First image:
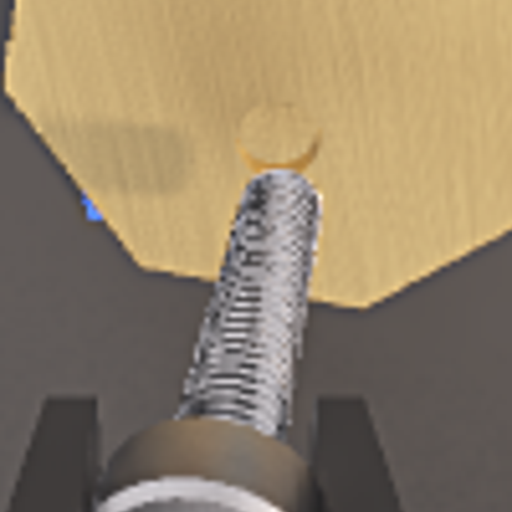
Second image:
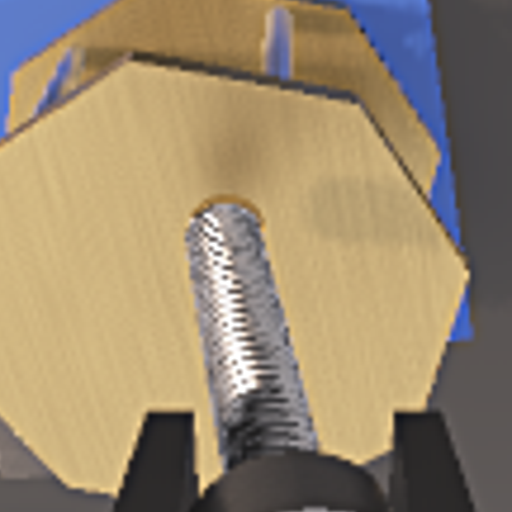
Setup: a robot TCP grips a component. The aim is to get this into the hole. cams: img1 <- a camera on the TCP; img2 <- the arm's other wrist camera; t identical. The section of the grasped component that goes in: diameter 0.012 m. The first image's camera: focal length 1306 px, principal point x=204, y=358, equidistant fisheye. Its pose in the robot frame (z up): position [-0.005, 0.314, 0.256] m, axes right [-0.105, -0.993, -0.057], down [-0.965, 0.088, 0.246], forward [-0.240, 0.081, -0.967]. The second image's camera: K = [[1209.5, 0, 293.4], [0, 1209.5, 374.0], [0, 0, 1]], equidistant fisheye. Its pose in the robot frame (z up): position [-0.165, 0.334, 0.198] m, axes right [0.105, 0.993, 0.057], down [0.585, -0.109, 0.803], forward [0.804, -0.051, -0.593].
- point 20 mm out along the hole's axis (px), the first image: x=286, y=198
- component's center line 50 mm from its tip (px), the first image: x=236, y=404
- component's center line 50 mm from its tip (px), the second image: x=265, y=430

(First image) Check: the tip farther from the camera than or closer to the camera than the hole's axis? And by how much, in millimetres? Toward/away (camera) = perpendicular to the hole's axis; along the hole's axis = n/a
farther, 4.9 mm

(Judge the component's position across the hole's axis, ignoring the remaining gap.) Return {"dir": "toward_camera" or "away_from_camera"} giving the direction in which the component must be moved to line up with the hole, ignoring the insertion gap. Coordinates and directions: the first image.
{"dir": "toward_camera"}

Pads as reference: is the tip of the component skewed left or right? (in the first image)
right
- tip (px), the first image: x=281, y=204
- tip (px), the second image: x=222, y=235
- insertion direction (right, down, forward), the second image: [0.00, -0.58, 0.82]
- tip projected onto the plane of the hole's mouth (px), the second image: x=226, y=201

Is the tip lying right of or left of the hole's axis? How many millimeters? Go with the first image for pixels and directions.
left, 0.7 mm

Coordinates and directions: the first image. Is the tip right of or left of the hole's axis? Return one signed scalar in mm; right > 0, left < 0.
-0.7
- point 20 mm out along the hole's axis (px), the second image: x=220, y=291
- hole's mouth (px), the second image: x=226, y=228

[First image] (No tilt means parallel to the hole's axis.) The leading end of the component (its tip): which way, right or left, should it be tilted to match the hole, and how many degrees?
Left, 9°

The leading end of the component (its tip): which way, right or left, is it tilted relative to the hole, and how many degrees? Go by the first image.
Right, 9°
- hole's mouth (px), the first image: x=278, y=140
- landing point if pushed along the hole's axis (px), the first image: x=277, y=170
